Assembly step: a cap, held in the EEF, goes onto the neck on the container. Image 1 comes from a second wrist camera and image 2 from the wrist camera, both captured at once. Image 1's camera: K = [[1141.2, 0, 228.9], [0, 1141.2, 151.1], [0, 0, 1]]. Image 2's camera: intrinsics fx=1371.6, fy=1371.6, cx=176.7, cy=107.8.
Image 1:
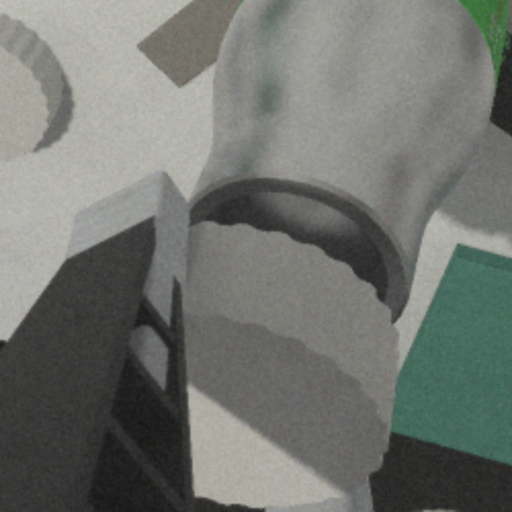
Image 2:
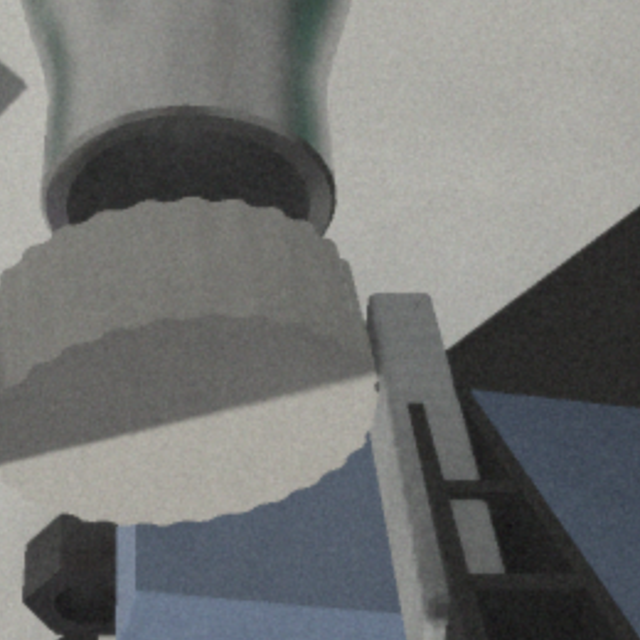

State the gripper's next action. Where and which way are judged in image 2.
Swing the cap's back end 6° to the left, pivoting on its leading end. Move the cap 2.1 mm to the right and 2.2 mm toward the viewer. Then push it straight on.
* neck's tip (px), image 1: [289, 269]
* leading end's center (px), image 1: [243, 329]
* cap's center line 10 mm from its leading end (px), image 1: [228, 392]
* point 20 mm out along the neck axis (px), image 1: [251, 377]
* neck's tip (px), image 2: [188, 210]
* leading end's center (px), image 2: [169, 317]
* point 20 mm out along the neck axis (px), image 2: [189, 361]
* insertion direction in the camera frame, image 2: [0.00, -0.74, 0.68]
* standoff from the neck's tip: 13.1 mm
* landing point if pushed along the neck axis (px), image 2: [170, 222]
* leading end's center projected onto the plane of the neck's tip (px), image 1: [268, 262]
